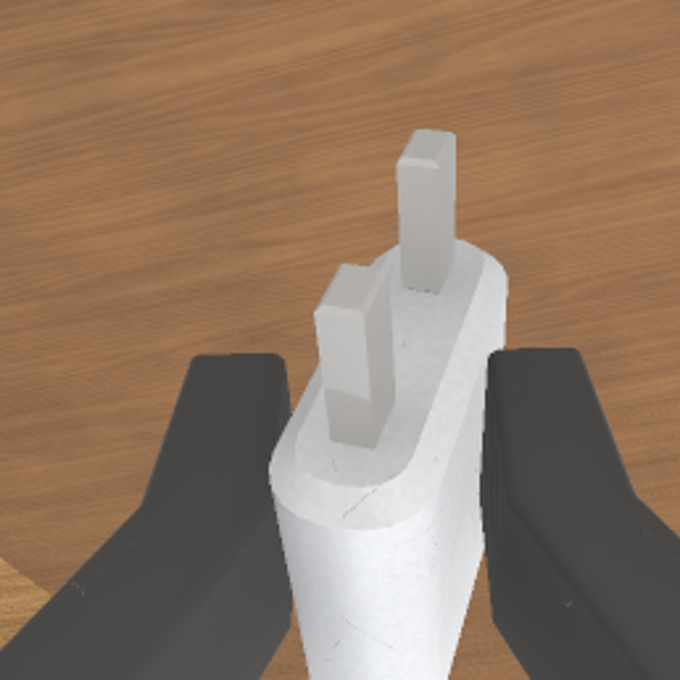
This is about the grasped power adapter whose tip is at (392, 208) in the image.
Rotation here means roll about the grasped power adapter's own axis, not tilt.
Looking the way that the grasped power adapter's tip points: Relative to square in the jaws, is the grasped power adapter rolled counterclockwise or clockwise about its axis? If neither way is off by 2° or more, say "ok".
counterclockwise
